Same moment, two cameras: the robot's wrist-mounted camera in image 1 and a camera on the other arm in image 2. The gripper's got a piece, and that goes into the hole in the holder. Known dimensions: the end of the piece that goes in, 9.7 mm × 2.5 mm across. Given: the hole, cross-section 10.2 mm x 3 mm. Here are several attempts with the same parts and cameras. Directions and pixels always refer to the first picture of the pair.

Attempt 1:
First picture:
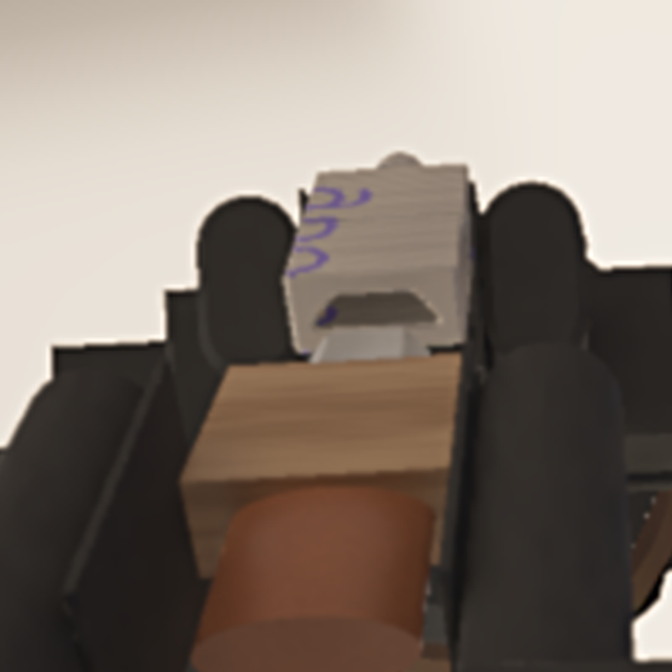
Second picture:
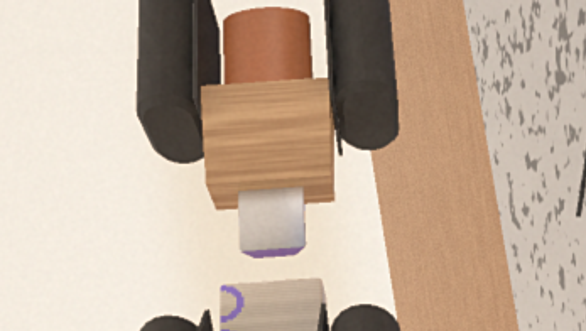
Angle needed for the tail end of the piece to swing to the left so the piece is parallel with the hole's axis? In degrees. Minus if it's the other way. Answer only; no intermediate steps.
0
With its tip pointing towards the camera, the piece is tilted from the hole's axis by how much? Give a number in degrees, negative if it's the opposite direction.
0
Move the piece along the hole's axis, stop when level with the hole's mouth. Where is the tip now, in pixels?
(375,309)
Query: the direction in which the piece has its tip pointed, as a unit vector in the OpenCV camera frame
[-0.02, -0.56, 0.83]

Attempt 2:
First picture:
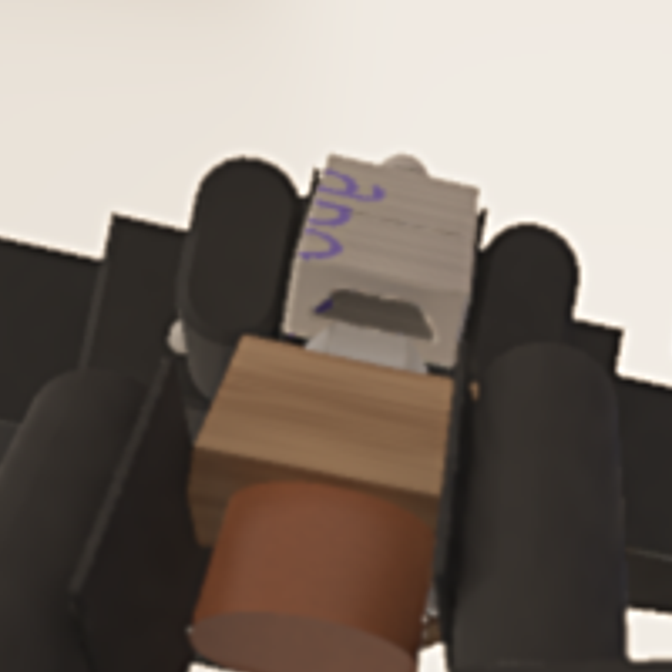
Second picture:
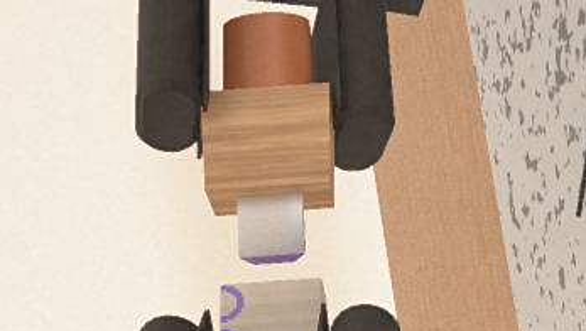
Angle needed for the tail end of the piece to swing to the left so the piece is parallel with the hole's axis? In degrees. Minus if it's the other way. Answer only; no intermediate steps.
0
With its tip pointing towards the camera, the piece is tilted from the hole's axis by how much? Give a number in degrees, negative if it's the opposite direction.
0
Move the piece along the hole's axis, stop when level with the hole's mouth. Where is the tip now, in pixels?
(375,316)
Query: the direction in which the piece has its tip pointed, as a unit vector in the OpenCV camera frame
[-0.02, -0.56, 0.83]

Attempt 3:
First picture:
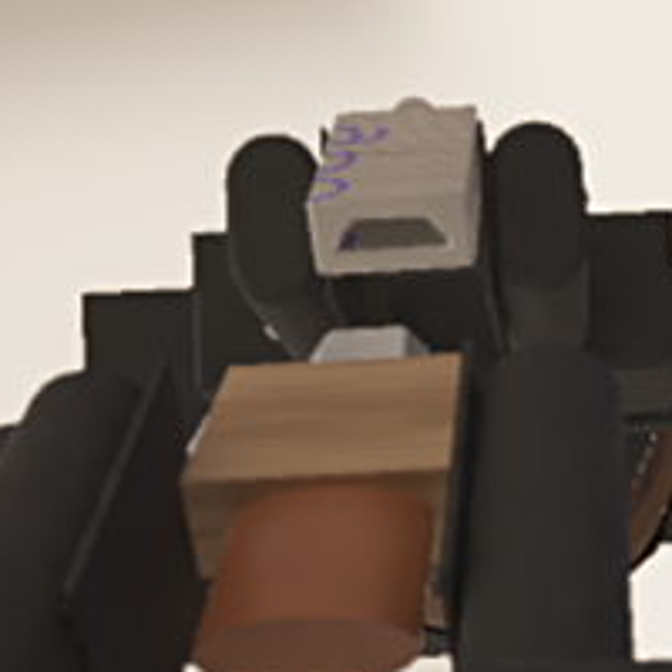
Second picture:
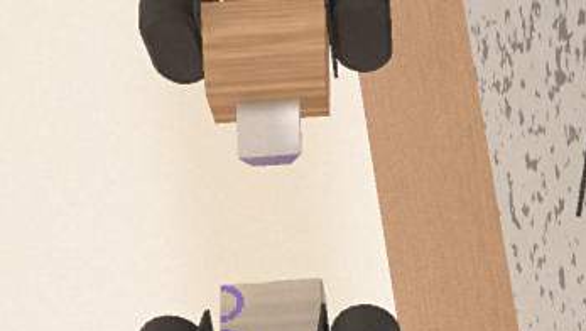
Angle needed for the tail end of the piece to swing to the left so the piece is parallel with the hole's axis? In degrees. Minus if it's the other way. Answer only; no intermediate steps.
0
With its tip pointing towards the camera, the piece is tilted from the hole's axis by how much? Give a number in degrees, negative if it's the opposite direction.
0
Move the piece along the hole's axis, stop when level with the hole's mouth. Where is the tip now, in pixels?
(391,235)
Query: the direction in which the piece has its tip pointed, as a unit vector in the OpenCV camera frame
[-0.02, -0.56, 0.83]

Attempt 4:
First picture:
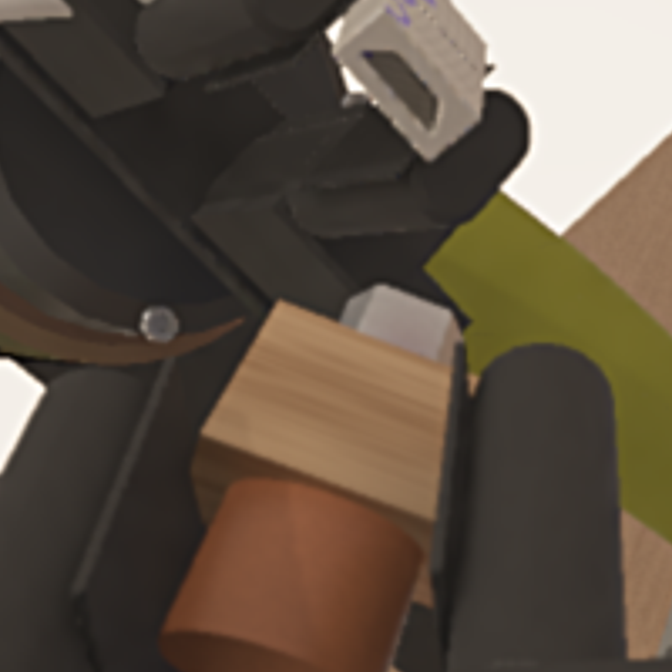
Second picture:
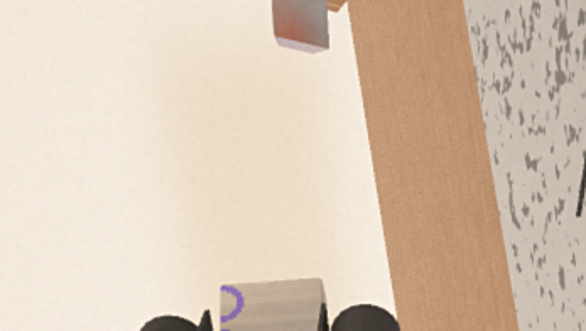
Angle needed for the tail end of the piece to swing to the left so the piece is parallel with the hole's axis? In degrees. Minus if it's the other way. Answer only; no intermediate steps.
-7
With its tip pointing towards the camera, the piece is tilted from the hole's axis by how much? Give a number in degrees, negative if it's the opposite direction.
9
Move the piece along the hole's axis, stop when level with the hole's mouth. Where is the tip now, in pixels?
(442,123)
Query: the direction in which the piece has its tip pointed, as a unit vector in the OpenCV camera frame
[0.13, -0.65, 0.75]

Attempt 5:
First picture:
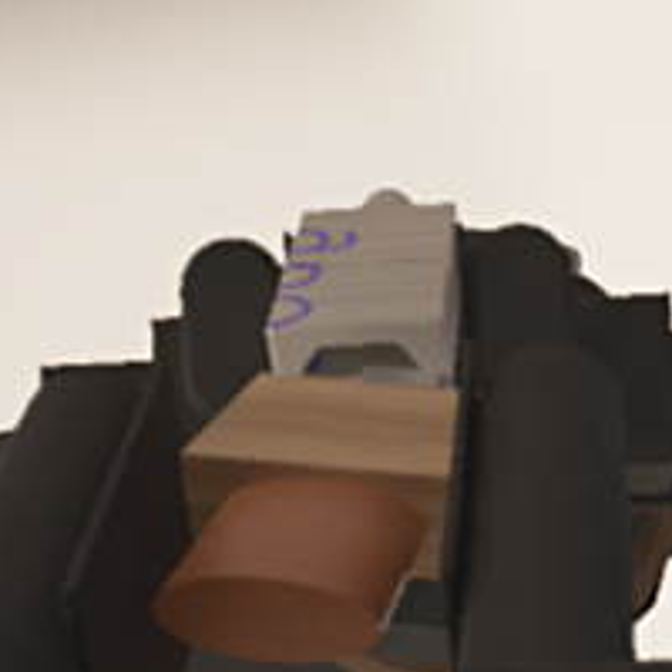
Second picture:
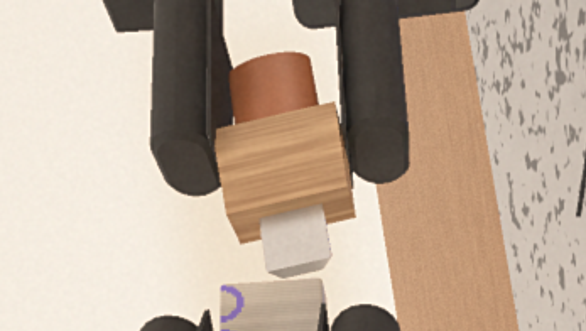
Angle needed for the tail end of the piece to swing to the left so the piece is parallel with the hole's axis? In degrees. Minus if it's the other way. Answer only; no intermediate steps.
-9
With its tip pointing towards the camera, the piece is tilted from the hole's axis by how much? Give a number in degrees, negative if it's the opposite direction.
-8
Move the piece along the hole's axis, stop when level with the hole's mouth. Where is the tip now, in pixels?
(409,366)
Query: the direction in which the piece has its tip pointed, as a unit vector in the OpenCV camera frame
[0.10, -0.44, 0.89]
